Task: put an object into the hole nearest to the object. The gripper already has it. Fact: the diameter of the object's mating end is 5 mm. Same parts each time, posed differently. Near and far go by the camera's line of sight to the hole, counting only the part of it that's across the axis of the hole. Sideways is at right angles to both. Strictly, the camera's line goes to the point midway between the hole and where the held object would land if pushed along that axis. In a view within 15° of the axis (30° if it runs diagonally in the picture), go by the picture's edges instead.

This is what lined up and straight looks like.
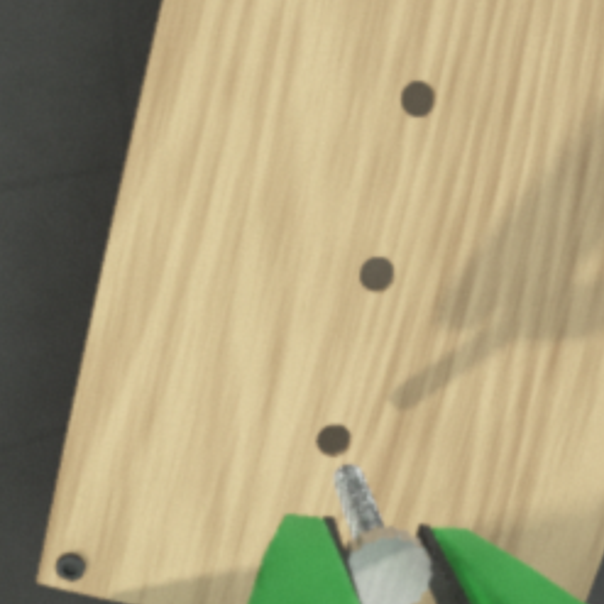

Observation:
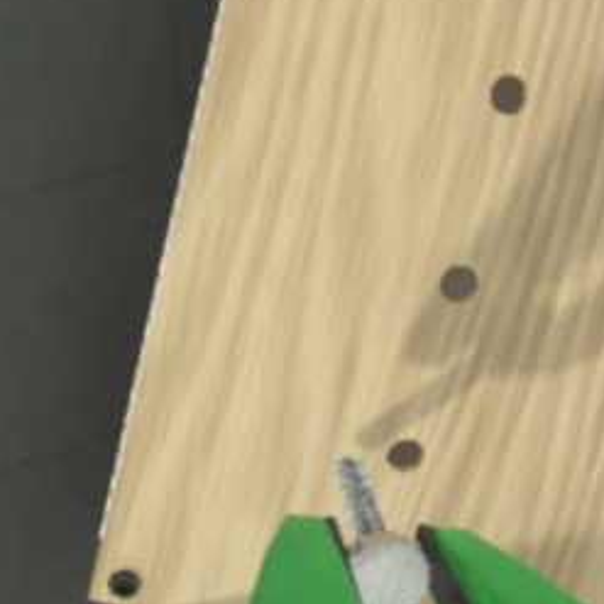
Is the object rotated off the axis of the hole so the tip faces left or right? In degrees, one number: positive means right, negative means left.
-1
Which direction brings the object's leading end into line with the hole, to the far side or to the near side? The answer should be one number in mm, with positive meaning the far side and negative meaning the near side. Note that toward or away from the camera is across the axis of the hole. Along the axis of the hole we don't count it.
4.4
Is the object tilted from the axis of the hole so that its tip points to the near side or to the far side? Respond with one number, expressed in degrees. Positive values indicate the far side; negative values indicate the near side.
2
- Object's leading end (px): x=349, y=468

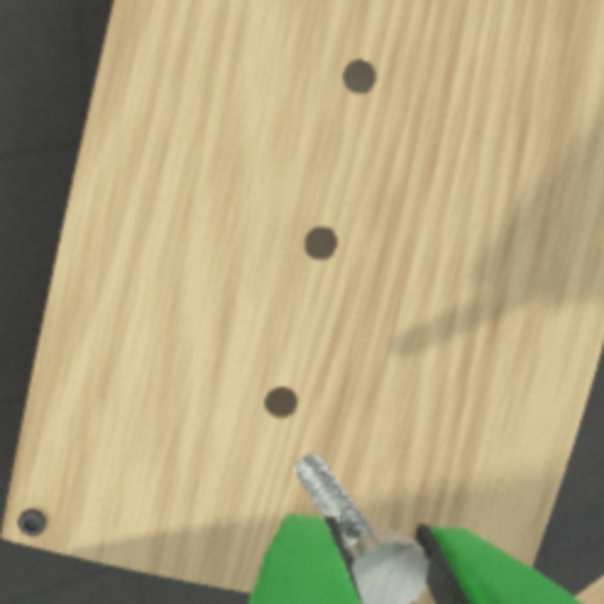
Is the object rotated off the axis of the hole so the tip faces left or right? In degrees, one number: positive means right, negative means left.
-9
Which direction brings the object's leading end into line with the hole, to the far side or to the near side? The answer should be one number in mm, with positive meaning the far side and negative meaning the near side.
-2.4
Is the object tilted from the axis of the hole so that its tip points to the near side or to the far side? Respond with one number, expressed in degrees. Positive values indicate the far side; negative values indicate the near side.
-7
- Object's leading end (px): x=309, y=467

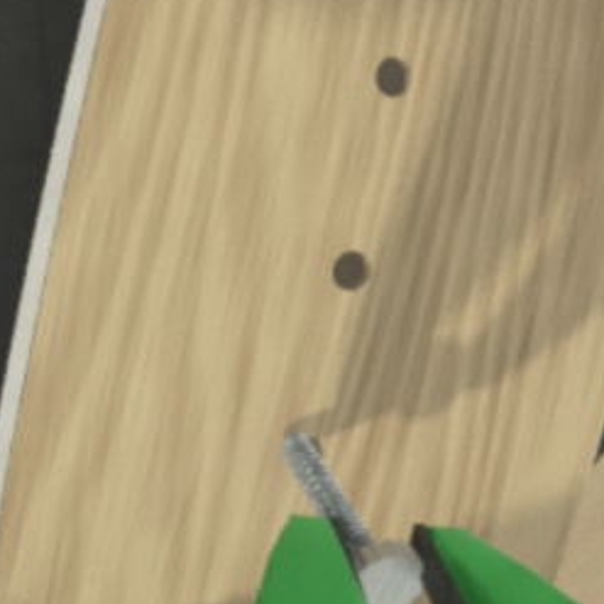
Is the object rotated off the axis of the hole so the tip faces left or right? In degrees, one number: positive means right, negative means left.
-1
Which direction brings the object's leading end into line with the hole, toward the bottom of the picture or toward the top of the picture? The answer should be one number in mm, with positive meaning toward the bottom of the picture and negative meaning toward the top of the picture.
3.1
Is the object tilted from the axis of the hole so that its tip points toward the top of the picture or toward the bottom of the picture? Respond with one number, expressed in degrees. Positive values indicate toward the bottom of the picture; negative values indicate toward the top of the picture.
-13
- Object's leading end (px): x=293, y=444

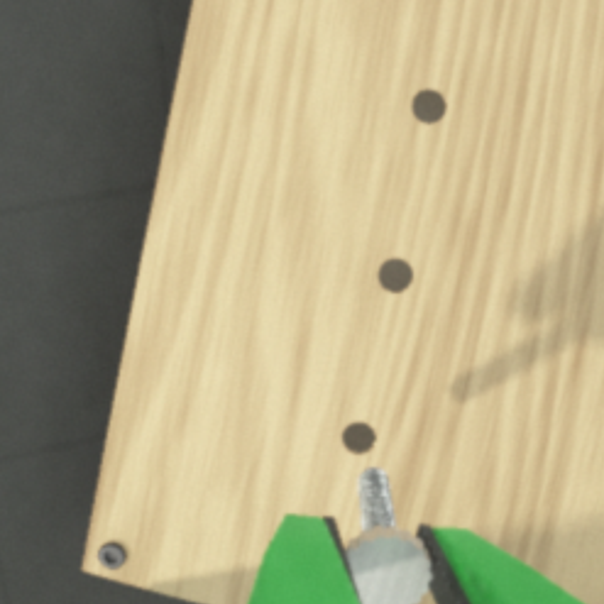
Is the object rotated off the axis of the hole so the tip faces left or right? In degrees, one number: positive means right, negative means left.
-4
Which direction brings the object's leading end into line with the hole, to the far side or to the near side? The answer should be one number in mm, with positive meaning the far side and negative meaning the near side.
-0.7
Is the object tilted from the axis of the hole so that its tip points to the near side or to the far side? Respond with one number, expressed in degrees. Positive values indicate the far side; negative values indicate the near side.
-3
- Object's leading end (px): x=372, y=480
